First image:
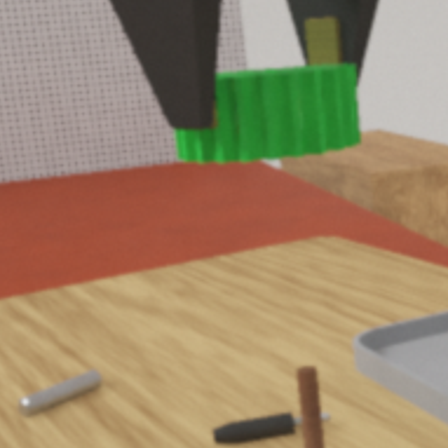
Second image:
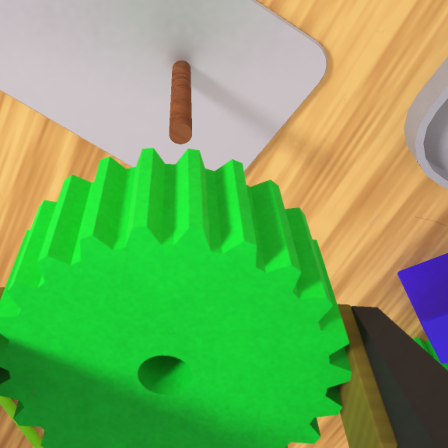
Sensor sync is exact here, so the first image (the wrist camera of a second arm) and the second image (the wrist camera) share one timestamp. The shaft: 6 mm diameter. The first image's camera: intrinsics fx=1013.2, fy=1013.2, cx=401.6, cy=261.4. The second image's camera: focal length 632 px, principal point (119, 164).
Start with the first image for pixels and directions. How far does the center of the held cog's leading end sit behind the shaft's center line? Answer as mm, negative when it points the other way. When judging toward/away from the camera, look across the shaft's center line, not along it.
+0.8

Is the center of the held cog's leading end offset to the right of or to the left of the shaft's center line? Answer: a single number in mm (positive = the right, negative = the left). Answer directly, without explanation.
-3.7

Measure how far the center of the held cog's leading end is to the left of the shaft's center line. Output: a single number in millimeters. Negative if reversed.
+3.7

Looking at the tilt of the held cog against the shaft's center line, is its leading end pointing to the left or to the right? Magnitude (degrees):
0 degrees
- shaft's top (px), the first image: (306, 369)
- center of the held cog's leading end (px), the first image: (270, 149)
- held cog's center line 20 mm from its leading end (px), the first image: (262, 75)
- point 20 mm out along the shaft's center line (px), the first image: (299, 302)
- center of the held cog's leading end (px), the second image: (168, 279)
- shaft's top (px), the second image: (180, 133)
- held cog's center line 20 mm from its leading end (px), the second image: (165, 370)
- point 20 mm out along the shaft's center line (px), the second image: (180, 171)
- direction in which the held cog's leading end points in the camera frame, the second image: [0.09, -0.48, 0.87]
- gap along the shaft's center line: 63.6 mm
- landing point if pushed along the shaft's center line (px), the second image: (173, 122)
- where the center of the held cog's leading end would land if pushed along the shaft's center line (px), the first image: (293, 369)
